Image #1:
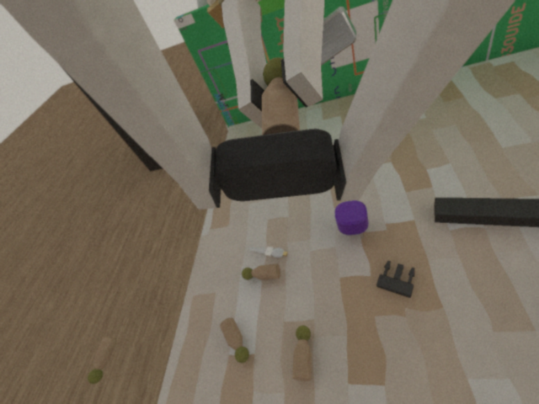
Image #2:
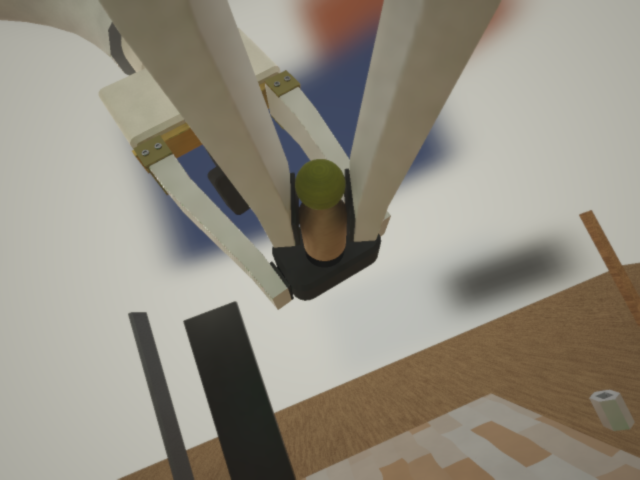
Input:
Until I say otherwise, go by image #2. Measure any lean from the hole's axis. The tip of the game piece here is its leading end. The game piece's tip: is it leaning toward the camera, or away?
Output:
away

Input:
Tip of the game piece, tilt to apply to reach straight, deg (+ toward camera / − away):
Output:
2°

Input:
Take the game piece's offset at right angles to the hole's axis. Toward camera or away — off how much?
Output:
2.1 mm toward the camera.

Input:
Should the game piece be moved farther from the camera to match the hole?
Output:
Yes
